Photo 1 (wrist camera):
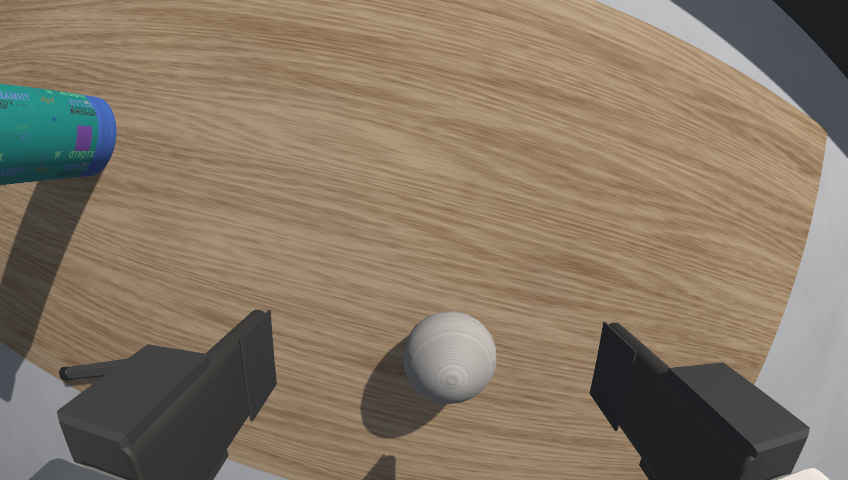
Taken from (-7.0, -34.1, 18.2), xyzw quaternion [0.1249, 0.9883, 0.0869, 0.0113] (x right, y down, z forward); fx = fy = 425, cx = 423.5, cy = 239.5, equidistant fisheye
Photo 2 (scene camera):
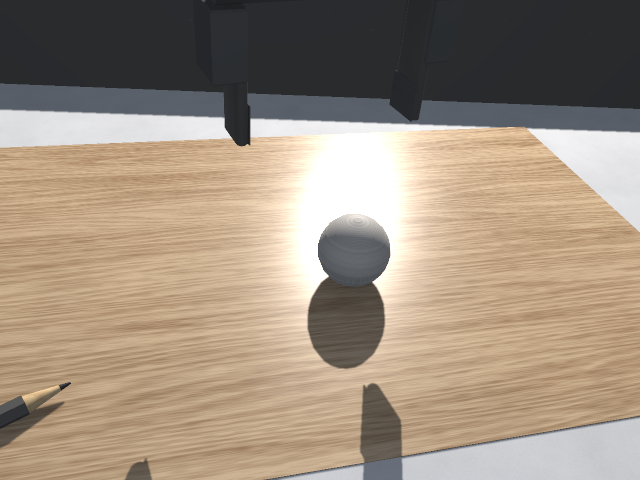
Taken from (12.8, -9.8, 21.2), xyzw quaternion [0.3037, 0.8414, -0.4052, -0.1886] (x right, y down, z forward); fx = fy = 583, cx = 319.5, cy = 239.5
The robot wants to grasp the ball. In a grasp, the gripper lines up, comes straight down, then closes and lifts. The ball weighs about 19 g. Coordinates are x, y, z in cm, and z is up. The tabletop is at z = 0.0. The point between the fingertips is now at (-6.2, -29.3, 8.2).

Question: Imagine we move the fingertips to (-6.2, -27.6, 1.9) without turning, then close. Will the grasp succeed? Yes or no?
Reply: Yes

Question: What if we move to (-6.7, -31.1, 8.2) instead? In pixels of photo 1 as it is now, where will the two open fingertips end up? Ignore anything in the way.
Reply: (270, 280) and (608, 293)

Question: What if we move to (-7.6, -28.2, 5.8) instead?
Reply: (349, 340) and (613, 344)
